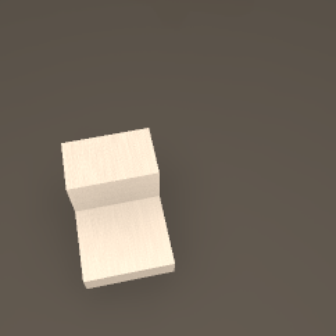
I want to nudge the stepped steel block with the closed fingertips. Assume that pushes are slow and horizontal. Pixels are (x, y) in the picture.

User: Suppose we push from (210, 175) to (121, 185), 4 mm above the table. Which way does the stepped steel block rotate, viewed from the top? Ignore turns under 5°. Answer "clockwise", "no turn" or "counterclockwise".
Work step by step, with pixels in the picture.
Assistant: In the picture, it goes mostly left.
The center of mass is at (116, 196). Projected to the push's height, it's at (118, 205).
The push's line passes above the center of mass.
Pushing left, above the center of mass, turns it counterclockwise.
Answer: counterclockwise
